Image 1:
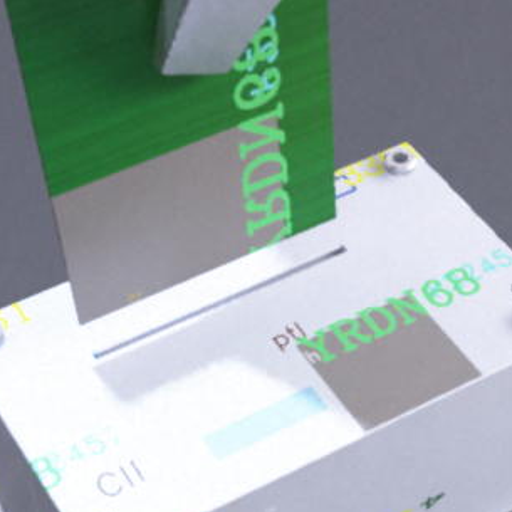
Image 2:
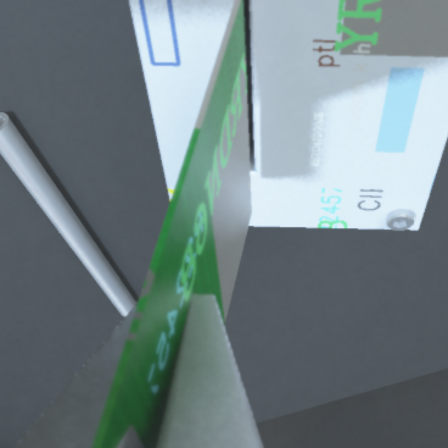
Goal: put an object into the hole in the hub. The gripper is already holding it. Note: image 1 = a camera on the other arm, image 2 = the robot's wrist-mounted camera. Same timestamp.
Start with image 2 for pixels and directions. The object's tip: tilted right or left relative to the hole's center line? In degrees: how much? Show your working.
Tip at (246, 122)
30 mm back along its center line: (209, 258)
If it were straight, that would be at (237, 260)
The difference has a component of 28.5 px left
At about 6.24 px/mm, that's 28.5 / 6.24 = 4.6 mm
Its rear end leans asin(4.6 / 30) = 9° that way, so its tip points right
Answer: right, 9 deg
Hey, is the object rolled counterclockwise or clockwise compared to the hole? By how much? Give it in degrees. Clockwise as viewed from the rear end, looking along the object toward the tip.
0 deg
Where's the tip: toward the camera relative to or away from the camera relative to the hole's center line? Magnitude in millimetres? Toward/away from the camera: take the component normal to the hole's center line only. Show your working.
Image 2: tip at (246, 122), hole at (247, 78)
Image 1: tip at (211, 270), hole at (222, 300)
Let g be the gap along the axis, d the offset away from image 2's camera, and s the offset to the right in image 2
s ≈ 0.1 mm
In image 2 it looks 7.7 mm out along the axis: 0.68 g + 0.73 d = 7.7
In image 1 it looks 5.6 mm out along the axis: 0.68 g - 0.3 d - 0.67 s = 5.6
Solving: g = 9.2 mm, d = 2.0 mm
Answer: away, 2.0 mm
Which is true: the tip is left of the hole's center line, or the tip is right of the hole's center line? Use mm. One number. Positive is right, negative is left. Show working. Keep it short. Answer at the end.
Tip at (246, 122), hole at (247, 78)
Gap along the axis ≈ 9.2 mm
Pushed straight in, it lands at (248, 86)
Its miss has a component of 0.8 px right
Scale that way ≈ 5.33 px/mm
Offset = 0.8 / 5.33 = 0.2 mm
Answer: 0.2
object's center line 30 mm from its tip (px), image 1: (193, 127)
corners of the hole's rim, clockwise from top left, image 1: (95, 351), (337, 247), (341, 251), (99, 357)
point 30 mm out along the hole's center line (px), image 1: (218, 180)
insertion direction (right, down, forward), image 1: [-0.01, 0.56, 0.83]
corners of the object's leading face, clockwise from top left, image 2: (237, 0), (243, 1), (252, 207), (247, 207)
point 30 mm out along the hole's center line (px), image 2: (239, 207)
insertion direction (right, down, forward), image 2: [0.02, -0.86, 0.50]
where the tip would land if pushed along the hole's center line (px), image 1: (213, 304)
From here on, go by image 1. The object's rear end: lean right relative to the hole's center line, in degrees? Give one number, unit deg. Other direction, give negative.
-4
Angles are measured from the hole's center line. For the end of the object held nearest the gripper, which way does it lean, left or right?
left
